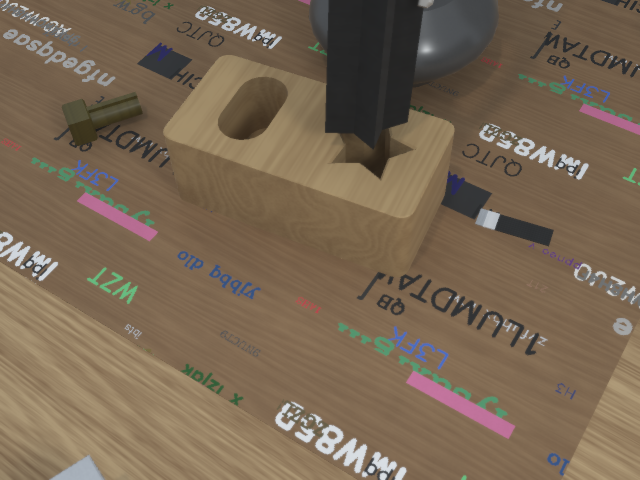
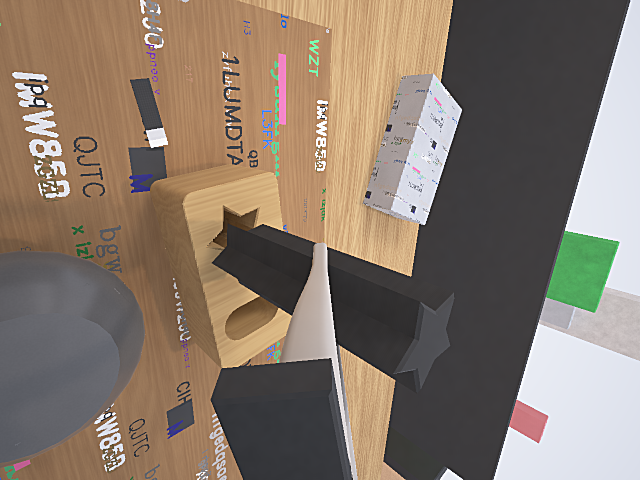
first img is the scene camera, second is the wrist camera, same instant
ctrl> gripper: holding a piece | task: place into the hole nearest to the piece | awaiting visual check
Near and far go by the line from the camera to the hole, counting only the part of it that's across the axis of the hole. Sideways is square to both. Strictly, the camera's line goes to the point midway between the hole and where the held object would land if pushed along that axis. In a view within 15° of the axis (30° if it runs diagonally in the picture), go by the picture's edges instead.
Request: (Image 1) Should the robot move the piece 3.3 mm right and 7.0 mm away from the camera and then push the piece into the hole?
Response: Not yet. That move goes the wrong way. Tilt the piece's back end 2° left, pivoting on its tip. Move the piece 3.3 mm right and 7.0 mm towards the camera. Then guide it straight in.
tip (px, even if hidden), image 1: (363, 119)
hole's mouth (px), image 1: (369, 144)
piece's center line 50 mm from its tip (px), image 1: (370, 34)
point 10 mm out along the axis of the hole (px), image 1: (370, 129)
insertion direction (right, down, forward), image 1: [0.02, 0.59, 0.81]
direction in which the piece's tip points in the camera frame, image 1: [-0.01, 0.60, 0.80]
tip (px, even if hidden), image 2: (241, 250)
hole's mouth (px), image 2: (239, 234)
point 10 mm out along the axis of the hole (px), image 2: (248, 238)
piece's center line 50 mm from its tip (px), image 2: (294, 275)
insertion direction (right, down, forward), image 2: [-0.70, -0.25, 0.66]
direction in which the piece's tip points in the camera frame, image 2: [-0.68, -0.23, 0.69]
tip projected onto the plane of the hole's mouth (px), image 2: (233, 246)
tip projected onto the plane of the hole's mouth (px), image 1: (363, 133)
